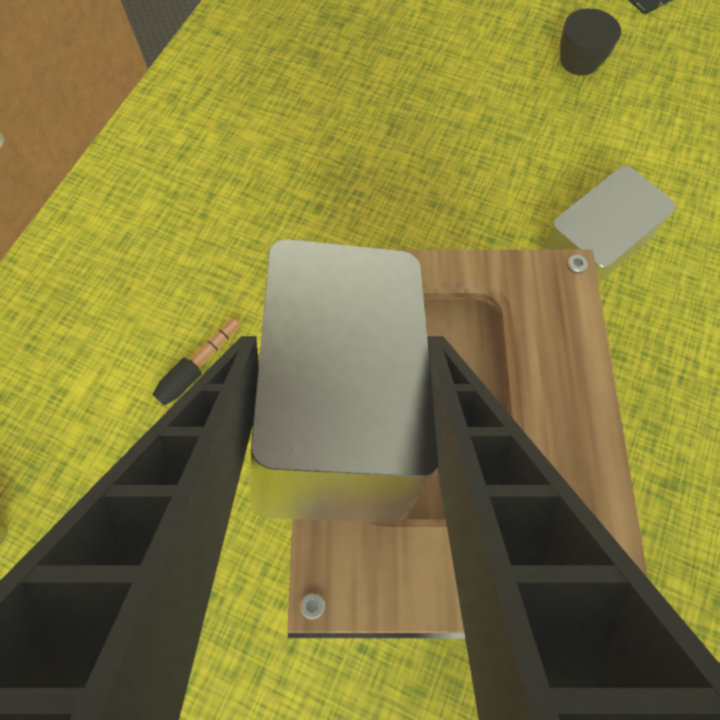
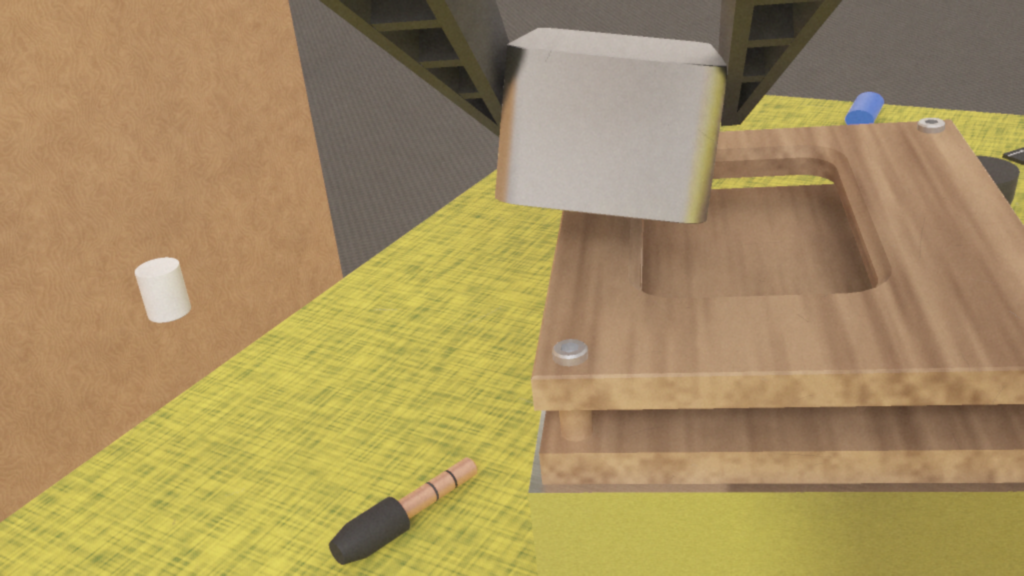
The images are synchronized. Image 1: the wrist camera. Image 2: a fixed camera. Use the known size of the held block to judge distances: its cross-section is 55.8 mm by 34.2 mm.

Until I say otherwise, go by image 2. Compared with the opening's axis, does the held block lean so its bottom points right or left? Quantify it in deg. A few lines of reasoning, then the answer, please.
Bottom at (605, 181)
20 mm back along its center line: (617, 69)
If it were straight, that would be at (598, 74)
The difference has a component of 18.0 px right
At about 5.75 px/mm, that's 18.0 / 5.75 = 3.1 mm
Its top leans asin(3.1 / 20) = 9° that way, so its bottom points left
So: left, 9°

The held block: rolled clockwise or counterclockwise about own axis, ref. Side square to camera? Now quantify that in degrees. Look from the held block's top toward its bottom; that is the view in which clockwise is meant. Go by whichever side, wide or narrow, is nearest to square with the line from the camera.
clockwise, 1°

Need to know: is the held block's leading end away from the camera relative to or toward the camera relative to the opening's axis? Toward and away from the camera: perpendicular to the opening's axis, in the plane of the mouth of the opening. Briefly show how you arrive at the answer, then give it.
Image 2: bottom at (605, 181), opening at (747, 211)
Image 1: bottom at (332, 404), opening at (435, 395)
Let g be the gap along the axis, d the offset away from image 2's camera, and s the offset to the right in image 2
s ≈ -25.6 mm
In image 2 it looks 5.8 mm out along the axis: 0.91 g + 0.42 d + 0.03 s = 5.8
In image 1 it looks -10.3 mm out along the axis: 0.34 g + 0.88 d + 0.34 s = -10.3
Solving: g = 9.8 mm, d = -5.6 mm
So: toward

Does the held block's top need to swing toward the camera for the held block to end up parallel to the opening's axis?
yes

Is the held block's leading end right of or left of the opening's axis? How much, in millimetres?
left, 25.6 mm

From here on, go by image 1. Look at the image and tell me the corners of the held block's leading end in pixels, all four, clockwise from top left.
(266, 306), (397, 317), (411, 523), (247, 517)

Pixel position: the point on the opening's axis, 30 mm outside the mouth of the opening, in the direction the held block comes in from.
(452, 348)

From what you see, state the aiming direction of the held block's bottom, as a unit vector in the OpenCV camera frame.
[-0.16, 0.56, 0.81]

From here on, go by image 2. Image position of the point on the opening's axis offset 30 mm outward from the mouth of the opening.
(747, 54)

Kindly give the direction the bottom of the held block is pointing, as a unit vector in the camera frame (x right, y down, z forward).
[-0.08, 0.95, 0.29]

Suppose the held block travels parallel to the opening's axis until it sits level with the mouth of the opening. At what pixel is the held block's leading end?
(608, 230)

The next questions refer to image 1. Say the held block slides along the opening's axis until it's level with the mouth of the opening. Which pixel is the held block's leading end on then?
(333, 417)
